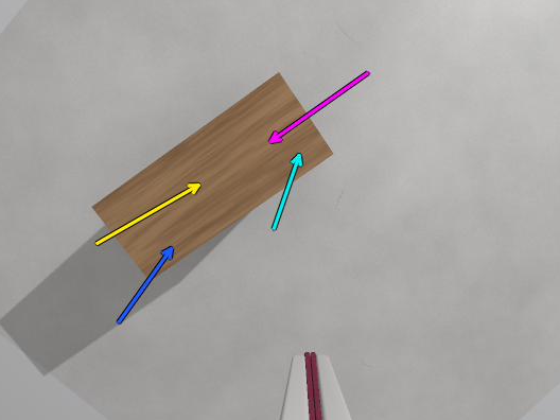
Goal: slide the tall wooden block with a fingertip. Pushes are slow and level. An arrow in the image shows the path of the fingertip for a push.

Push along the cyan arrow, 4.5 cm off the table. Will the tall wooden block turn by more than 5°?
Yes.
